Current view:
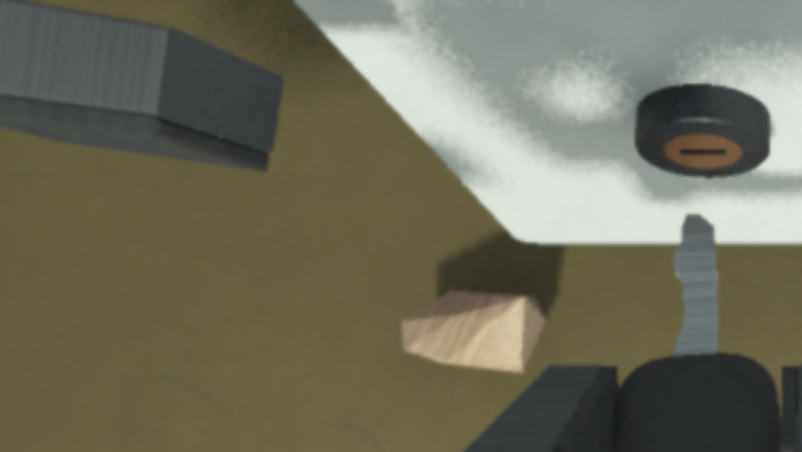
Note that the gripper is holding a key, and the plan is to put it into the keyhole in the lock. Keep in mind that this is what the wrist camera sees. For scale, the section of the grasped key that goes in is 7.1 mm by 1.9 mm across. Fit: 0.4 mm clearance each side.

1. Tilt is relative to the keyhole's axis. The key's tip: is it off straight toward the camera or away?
Away, by 21°.

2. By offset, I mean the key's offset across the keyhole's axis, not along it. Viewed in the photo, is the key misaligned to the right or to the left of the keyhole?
Left

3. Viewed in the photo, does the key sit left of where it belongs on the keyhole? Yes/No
Yes

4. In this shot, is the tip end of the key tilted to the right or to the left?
It's tilted to the left.
